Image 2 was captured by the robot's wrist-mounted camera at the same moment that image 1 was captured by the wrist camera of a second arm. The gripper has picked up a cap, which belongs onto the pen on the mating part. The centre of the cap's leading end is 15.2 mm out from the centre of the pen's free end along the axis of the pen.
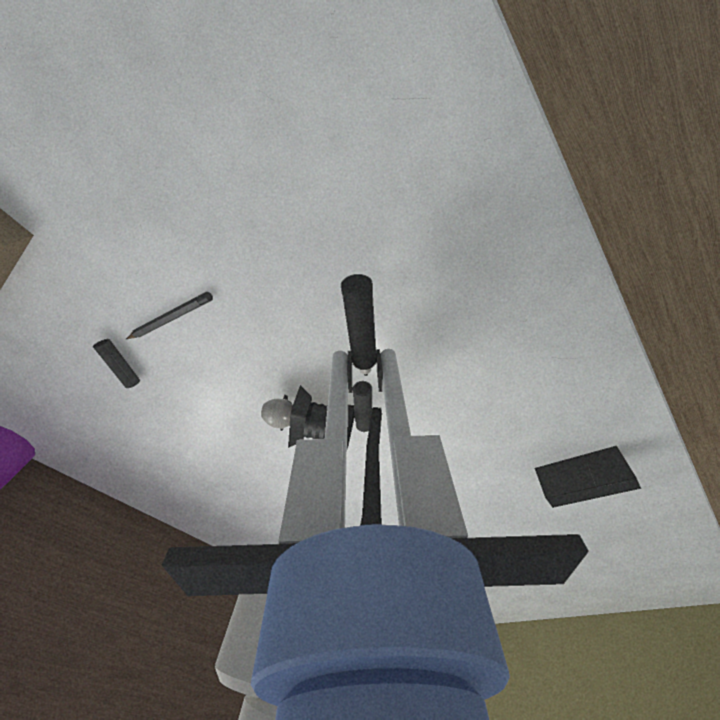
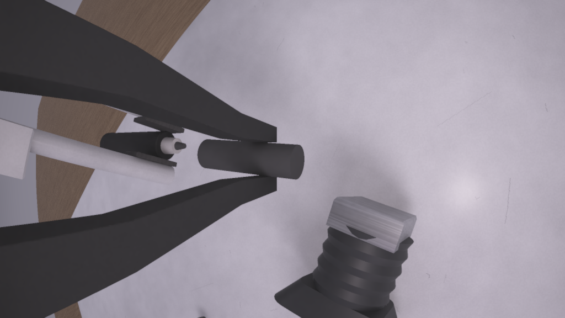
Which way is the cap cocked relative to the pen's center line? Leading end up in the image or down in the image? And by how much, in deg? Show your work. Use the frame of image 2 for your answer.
Leading end at (206,153)
30 mm back along its center line: (259,158)
If it were straight, that would be at (261,155)
The difference has a component of 2.8 px down in the image
At about 2.35 px/mm, that's 2.8 / 2.35 = 1.2 mm
Its rear end leans asin(1.2 / 30) = 2° that way, so its leading end points up in the image
Answer: Up, 2°
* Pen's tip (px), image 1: (365,374)
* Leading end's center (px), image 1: (362,388)
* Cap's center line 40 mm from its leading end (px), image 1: (363,419)
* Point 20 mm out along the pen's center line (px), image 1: (367,392)
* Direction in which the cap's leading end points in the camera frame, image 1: [-0.04, -0.68, -0.73]
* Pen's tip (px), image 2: (184,146)
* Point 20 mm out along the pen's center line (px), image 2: (215,146)
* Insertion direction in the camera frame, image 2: [-0.91, -0.04, 0.42]
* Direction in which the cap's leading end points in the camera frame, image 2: [-0.89, -0.08, 0.45]
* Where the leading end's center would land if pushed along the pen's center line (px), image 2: (184,152)
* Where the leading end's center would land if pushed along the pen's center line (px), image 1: (360,374)

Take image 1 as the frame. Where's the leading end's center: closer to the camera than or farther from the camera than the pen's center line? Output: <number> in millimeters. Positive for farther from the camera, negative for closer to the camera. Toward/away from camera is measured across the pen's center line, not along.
0.7
